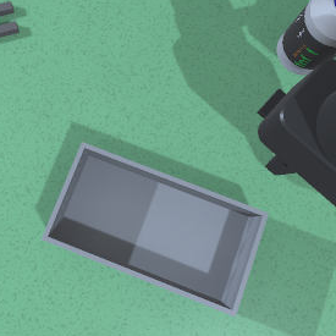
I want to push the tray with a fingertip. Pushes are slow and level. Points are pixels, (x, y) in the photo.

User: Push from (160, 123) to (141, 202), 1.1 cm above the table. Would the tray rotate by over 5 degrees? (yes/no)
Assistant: yes
